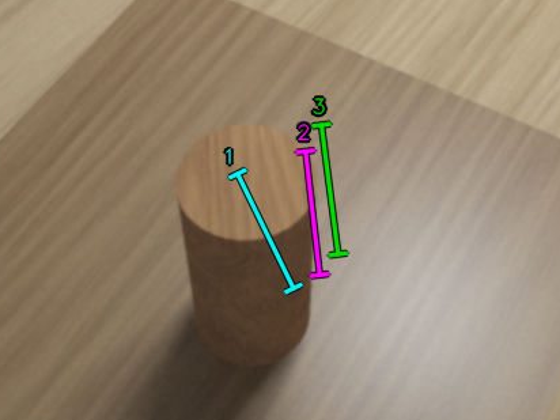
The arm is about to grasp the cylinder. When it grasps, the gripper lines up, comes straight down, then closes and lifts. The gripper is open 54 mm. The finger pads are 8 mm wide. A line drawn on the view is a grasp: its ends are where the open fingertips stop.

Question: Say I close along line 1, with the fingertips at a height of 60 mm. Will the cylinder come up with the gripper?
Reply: Yes
